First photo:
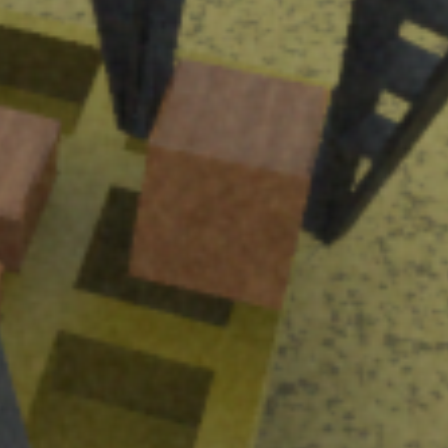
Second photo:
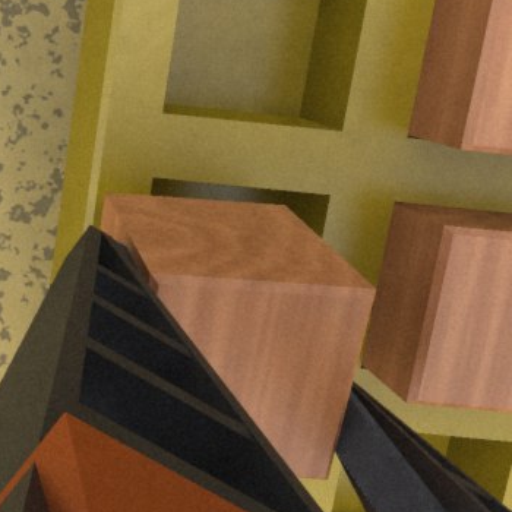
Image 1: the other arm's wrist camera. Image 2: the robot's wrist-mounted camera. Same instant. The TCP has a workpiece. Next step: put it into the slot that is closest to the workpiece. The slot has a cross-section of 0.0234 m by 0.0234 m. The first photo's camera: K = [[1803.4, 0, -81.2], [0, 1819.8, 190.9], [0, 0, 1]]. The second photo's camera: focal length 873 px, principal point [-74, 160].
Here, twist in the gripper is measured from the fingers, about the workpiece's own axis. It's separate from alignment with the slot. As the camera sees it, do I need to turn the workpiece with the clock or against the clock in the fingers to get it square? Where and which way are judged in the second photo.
with
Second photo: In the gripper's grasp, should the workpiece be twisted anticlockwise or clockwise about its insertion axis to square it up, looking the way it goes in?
Clockwise
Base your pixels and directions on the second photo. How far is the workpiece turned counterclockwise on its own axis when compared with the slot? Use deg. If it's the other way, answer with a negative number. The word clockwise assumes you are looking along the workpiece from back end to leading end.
1
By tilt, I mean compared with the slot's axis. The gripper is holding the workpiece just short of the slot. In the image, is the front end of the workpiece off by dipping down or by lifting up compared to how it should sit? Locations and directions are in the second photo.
up
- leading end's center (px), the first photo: [215, 249]
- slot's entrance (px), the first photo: [166, 253]
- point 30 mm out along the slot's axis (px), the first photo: [192, 106]
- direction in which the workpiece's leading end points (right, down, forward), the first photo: [-0.05, 0.79, 0.61]
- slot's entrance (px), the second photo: [227, 271]
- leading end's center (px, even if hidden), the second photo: [179, 278]
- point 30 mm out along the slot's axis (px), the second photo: [326, 364]
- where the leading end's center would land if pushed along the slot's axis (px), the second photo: [173, 272]
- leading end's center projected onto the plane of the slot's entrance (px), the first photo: [213, 261]
